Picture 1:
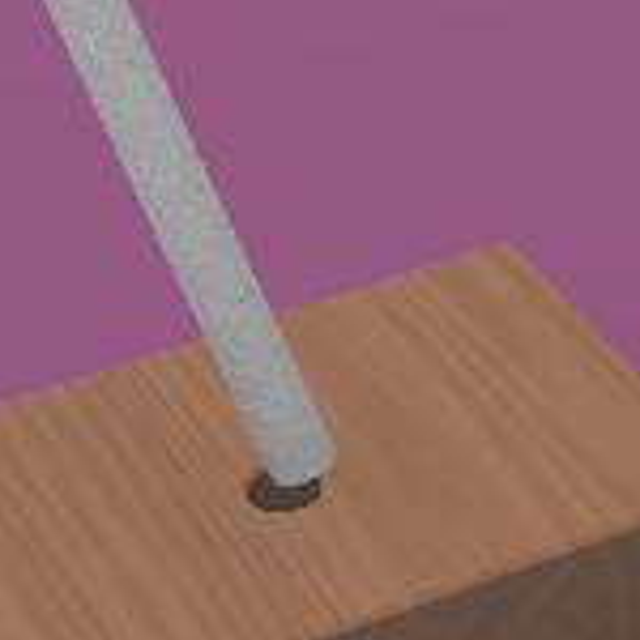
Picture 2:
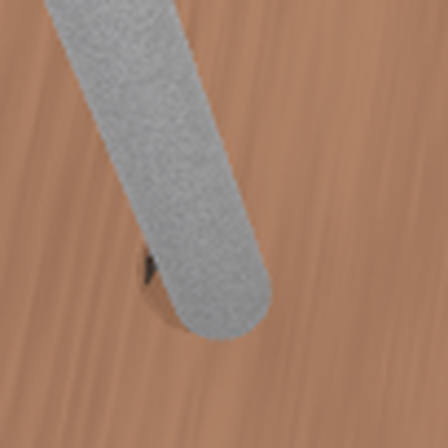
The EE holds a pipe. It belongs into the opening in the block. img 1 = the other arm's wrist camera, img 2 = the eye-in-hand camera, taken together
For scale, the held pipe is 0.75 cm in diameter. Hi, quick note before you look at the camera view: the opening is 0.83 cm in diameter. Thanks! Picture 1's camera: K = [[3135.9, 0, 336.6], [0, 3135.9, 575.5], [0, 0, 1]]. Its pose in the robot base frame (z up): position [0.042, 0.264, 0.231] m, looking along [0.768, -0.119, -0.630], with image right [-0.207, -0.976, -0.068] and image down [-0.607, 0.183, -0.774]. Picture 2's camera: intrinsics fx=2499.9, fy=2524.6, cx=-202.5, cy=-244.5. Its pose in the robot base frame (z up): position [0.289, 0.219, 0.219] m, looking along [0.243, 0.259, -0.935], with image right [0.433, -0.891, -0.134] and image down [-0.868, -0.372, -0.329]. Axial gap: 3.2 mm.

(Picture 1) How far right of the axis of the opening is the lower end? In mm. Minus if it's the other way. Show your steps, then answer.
Lower end at [304, 465], opening at [283, 486]
Gap along the axis ≈ 3.2 mm
Pushed straight in, it lands at [306, 488]
Its miss has a component of 22.6 px right
Scale that way ≈ 9.05 px/mm
Offset = 22.6 / 9.05 = 2.5 mm
Answer: 2.5
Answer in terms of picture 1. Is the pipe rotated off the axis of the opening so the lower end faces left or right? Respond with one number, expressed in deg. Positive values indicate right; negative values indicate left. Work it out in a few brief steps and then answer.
Lower end at [304, 465]
50 mm back along its center line: [117, 68]
If it were straight, that would be at [266, 66]
The difference has a component of 149.9 px left
At about 9.92 px/mm, that's 149.9 / 9.92 = 15.1 mm
Its top leans asin(15.1 / 50) = 18° that way, so its lower end points right
Answer: 18
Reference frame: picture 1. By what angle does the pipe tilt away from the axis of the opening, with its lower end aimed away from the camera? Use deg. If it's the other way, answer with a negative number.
-9
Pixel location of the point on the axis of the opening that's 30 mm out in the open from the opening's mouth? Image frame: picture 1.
[260, 259]
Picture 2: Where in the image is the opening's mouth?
[198, 271]
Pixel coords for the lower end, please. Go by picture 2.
[221, 293]
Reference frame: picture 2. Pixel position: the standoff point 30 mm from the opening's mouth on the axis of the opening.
[205, 207]
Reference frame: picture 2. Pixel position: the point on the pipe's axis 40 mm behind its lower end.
[119, 27]
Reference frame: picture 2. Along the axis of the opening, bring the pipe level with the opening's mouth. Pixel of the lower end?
[220, 298]
